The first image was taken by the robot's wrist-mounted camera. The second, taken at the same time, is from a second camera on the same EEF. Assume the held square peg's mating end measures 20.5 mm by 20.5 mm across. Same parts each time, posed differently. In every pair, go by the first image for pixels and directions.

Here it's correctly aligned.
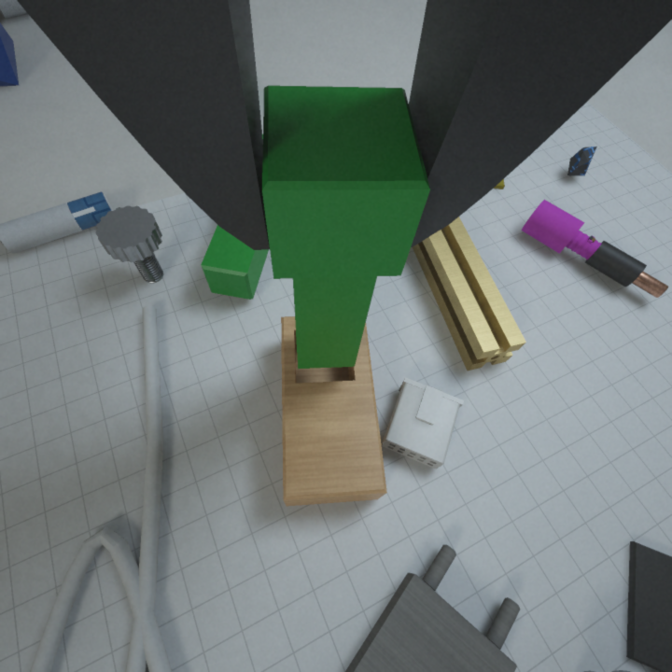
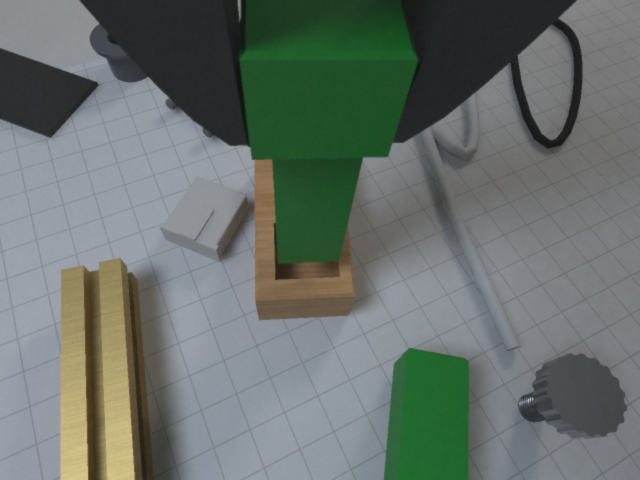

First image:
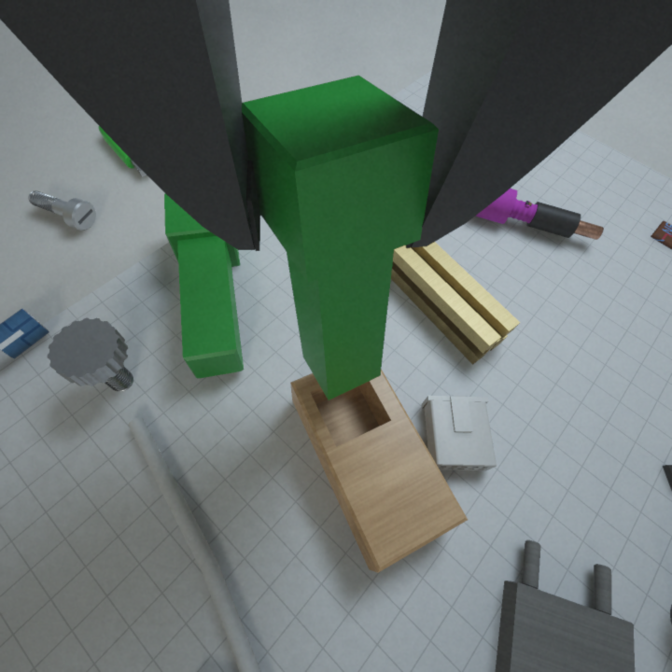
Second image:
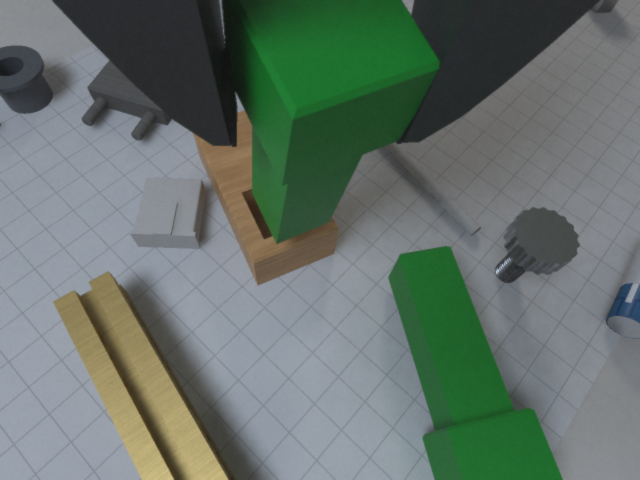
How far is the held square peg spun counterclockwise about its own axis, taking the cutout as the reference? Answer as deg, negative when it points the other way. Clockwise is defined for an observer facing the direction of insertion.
1
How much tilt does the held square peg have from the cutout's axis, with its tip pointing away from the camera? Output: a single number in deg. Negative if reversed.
-9
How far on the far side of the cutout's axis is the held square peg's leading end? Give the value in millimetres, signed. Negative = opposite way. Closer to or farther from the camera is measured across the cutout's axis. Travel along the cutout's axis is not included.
8.6
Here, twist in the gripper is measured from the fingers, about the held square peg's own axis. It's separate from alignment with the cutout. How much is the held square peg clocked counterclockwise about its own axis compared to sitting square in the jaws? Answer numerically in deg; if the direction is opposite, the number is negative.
23
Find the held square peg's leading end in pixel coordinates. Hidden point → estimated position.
(341,368)

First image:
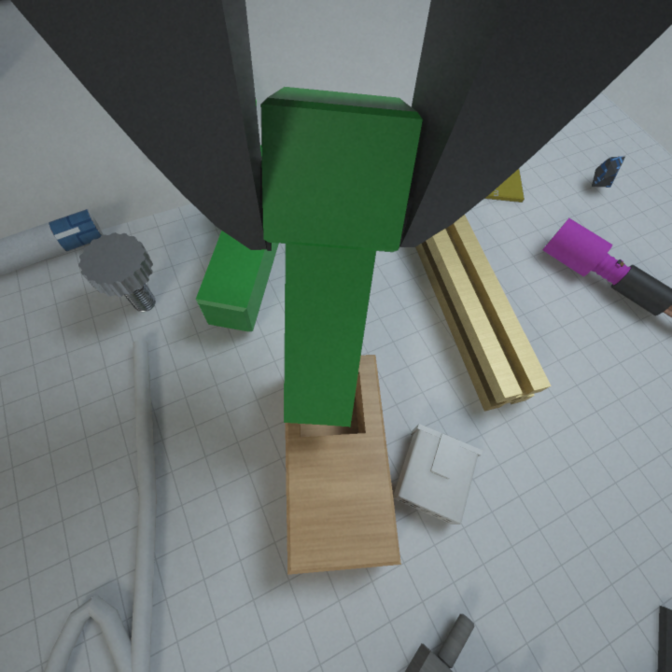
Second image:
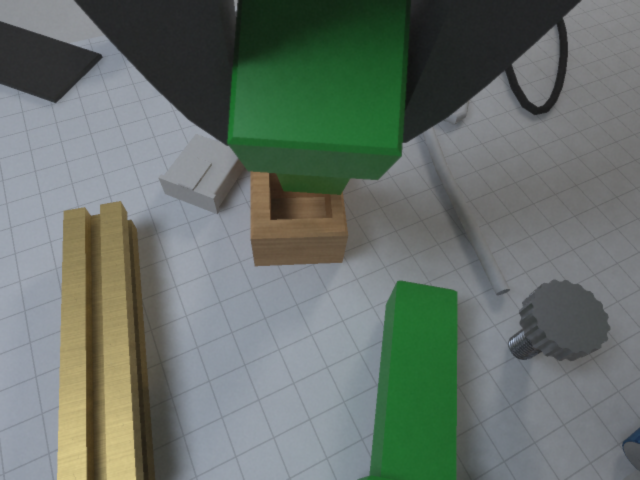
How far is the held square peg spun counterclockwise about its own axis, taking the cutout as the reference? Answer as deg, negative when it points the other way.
-7
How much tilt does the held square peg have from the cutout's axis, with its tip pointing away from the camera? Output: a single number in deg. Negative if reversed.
-29
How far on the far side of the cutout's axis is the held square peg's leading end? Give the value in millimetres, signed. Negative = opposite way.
-4.3
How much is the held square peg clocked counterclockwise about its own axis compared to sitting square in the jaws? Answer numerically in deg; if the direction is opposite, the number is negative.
-6
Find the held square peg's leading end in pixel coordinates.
(318,403)

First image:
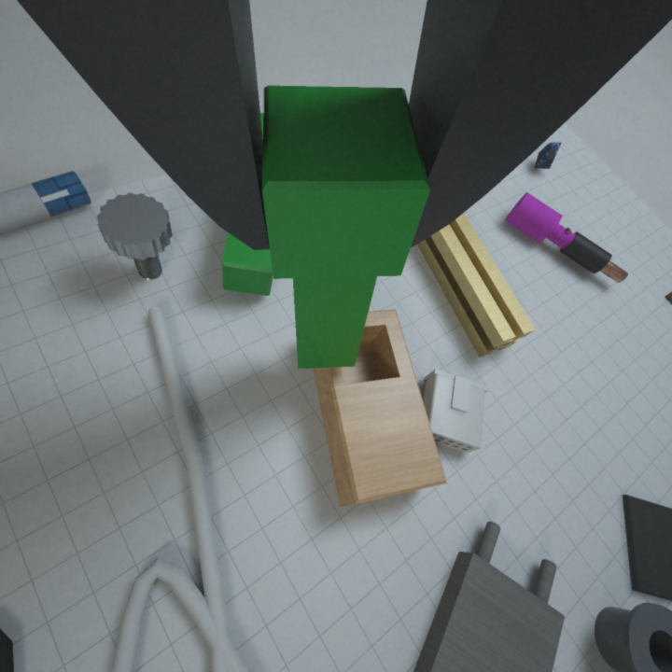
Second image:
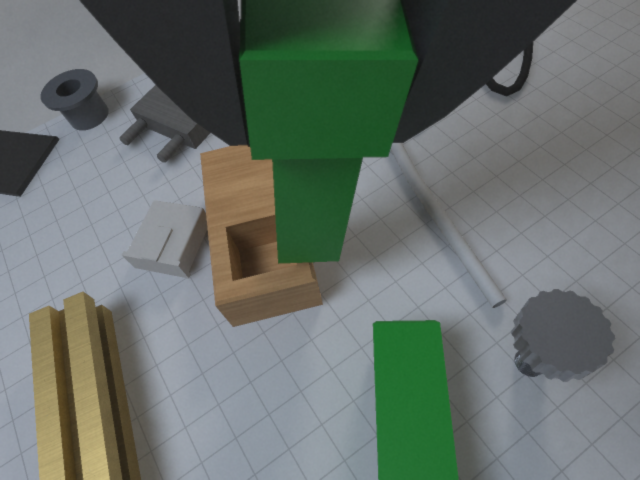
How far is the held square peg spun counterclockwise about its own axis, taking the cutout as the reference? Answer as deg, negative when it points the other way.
-8
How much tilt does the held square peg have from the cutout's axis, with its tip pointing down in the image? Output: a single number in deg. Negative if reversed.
3
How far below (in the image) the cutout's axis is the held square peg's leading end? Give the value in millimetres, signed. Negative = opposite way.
-0.4
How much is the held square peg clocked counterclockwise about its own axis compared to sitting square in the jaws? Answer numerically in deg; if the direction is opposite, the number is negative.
0
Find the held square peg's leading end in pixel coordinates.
(324,343)

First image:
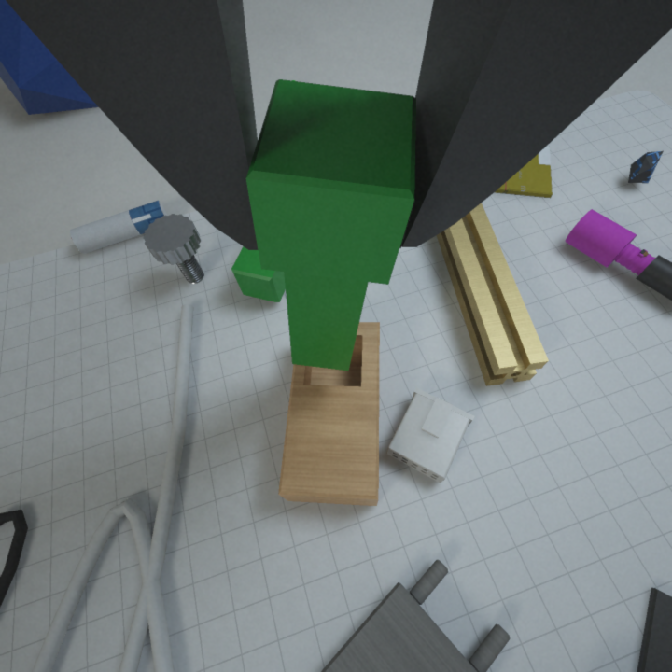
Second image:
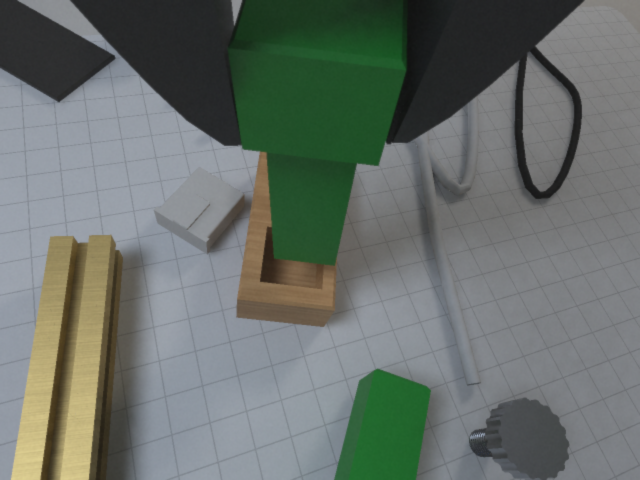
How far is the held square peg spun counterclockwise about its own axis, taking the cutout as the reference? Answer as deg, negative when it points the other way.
-3
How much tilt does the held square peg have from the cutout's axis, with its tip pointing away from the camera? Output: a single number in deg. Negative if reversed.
2
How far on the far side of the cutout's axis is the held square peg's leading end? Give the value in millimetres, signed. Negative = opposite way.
-0.3
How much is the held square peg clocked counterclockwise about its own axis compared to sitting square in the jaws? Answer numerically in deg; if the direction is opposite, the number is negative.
-10
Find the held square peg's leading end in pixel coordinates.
(323,343)

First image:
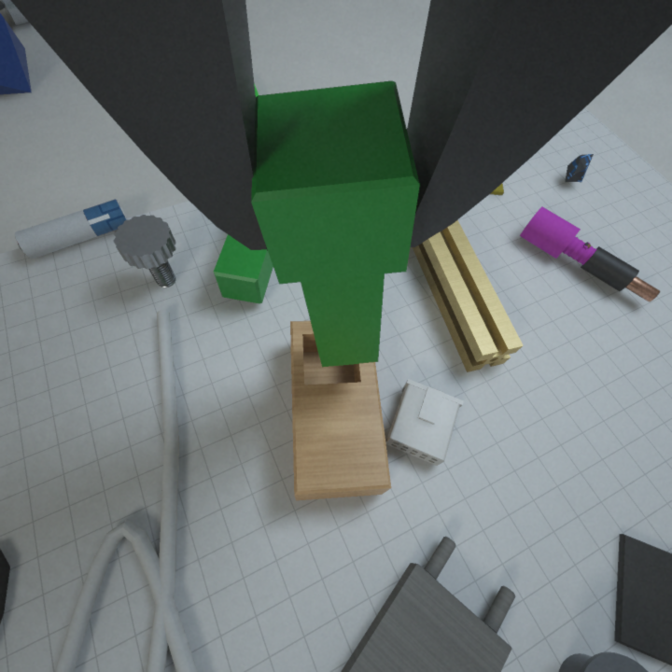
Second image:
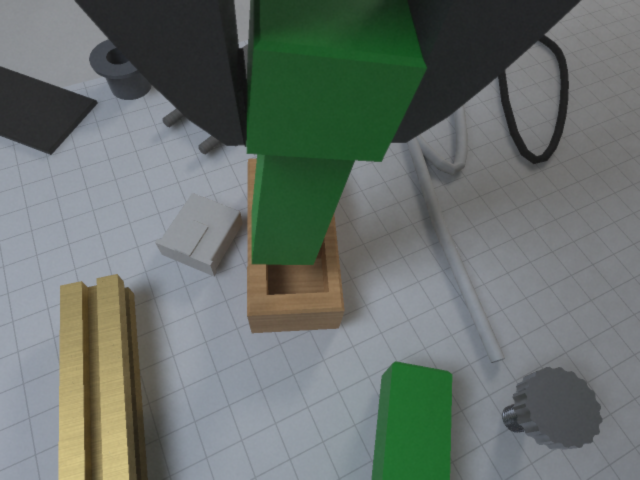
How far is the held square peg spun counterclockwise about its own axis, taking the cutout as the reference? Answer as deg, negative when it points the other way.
0
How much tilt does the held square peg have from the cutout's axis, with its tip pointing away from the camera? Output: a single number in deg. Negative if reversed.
2
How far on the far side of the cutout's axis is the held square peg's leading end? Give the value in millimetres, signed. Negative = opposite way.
-0.3
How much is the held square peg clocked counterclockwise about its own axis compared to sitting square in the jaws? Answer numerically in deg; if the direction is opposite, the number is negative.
0
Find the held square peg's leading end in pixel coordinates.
(347,340)
